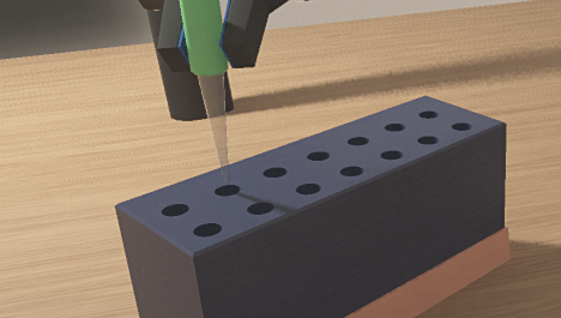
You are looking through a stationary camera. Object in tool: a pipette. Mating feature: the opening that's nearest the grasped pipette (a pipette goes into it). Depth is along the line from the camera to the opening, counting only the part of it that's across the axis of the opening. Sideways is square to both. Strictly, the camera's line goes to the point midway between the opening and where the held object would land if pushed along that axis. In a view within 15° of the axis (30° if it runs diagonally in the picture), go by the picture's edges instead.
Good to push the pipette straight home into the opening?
Yes. It's lined up and straight, so slide it straight in.
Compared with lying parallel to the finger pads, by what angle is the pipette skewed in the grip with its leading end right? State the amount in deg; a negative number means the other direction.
-5
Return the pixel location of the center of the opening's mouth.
(227, 190)
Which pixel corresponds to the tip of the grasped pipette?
(226, 181)
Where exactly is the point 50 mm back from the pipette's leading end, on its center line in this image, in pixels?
(206, 44)
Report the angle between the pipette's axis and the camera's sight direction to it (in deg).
65°
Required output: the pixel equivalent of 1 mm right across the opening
3.0
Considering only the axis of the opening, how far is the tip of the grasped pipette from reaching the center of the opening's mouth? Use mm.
3.5 mm
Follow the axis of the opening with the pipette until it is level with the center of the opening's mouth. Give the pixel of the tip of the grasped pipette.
(227, 190)
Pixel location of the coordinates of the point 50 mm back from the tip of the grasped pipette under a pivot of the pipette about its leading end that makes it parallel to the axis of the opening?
(206, 45)
